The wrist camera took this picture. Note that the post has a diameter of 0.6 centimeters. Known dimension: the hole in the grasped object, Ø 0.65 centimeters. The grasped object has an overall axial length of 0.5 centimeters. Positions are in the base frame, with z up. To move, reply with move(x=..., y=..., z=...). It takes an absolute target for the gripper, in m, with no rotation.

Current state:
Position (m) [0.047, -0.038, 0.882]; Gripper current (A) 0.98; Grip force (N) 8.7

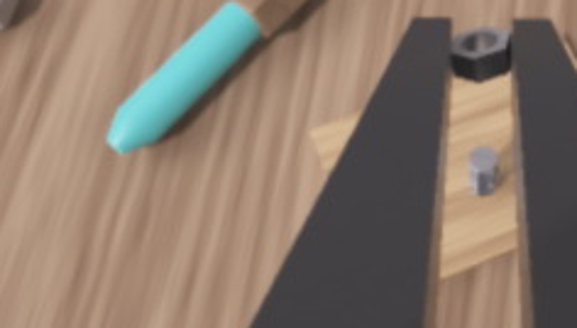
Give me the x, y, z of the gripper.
[0.047, -0.038, 0.882]

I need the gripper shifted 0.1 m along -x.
move(x=-0.053, y=-0.038, z=0.882)
